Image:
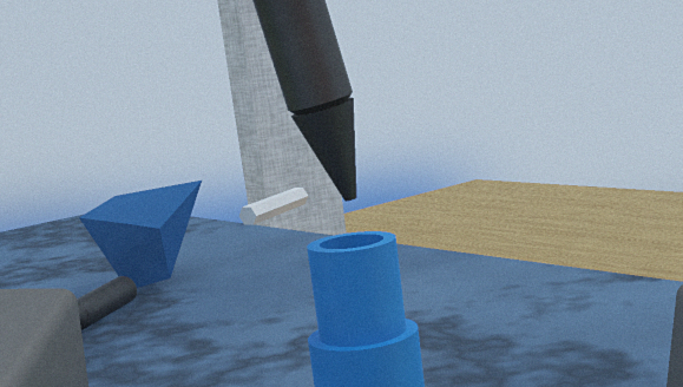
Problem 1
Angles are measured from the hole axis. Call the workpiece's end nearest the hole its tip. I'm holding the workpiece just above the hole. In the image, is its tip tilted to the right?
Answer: Yes
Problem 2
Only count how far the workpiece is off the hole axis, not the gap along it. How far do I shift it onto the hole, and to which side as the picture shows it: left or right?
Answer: 0.8 mm to the left
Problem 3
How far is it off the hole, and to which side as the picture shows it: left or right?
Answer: 0.8 mm to the right
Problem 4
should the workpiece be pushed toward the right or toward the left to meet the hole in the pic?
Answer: toward the left
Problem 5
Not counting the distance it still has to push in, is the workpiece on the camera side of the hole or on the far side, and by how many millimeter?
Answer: On the camera side, 7.3 mm.
